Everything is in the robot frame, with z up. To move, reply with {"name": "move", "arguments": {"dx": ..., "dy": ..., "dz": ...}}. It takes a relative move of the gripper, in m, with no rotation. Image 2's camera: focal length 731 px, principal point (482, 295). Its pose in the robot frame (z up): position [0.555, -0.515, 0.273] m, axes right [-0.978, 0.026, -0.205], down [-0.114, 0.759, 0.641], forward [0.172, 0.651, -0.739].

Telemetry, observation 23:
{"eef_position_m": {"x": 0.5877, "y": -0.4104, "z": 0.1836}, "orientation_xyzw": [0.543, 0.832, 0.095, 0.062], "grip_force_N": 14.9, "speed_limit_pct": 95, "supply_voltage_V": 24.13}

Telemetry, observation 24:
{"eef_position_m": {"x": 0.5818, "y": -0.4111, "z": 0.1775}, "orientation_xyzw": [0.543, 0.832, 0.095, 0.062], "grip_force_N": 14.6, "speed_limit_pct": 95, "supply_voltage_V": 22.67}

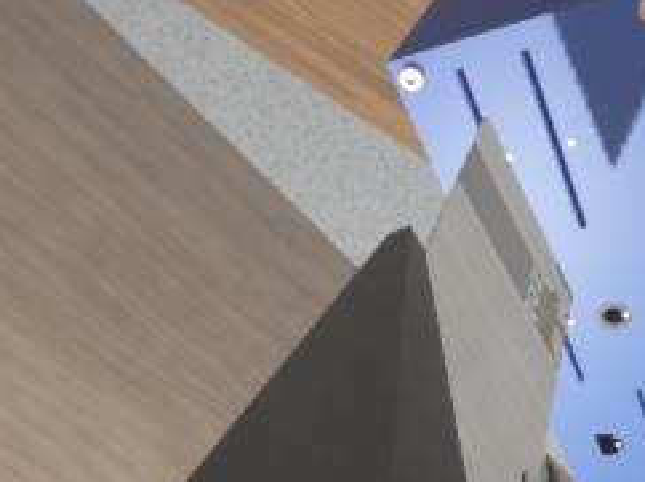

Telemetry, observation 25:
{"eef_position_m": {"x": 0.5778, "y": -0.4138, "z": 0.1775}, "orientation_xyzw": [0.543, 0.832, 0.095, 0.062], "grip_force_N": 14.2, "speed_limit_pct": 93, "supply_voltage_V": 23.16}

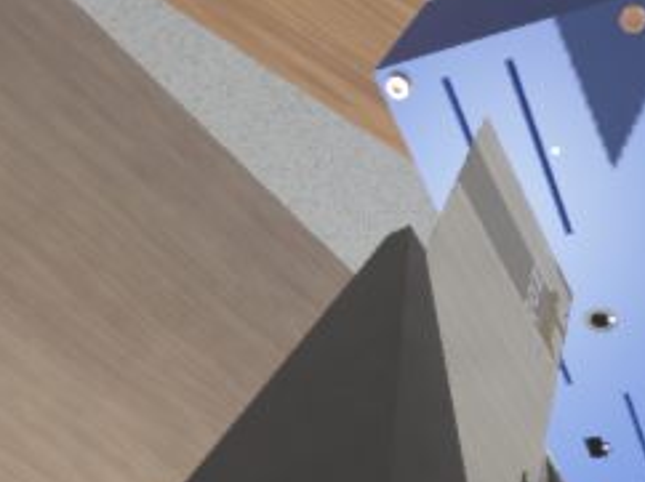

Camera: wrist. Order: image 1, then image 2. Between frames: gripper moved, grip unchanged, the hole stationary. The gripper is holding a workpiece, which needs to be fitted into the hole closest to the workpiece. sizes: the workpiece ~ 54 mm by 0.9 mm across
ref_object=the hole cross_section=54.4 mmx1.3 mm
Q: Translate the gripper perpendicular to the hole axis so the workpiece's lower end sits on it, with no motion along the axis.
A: {"name": "move", "arguments": {"dx": 0.0023, "dy": 0.0011, "dz": 0.0000}}
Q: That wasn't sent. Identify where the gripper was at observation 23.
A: {"x": 0.5877, "y": -0.4104, "z": 0.1836}
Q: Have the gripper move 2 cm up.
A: {"name": "move", "arguments": {"dx": 0.0000, "dy": 0.0000, "dz": 0.0200}}
